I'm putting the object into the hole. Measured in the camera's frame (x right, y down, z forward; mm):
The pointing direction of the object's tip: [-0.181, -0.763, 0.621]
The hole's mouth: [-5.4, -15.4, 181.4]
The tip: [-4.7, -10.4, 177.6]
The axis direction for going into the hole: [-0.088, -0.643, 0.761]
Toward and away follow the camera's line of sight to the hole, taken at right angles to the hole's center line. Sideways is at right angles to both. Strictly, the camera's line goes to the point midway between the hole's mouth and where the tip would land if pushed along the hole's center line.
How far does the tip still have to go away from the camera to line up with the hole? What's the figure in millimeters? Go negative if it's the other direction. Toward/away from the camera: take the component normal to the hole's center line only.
-1

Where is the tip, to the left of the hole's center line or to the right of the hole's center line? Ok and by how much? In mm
0 mm

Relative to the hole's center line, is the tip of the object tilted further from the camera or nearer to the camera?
Nearer

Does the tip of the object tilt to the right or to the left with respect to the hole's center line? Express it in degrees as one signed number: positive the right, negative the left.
-5
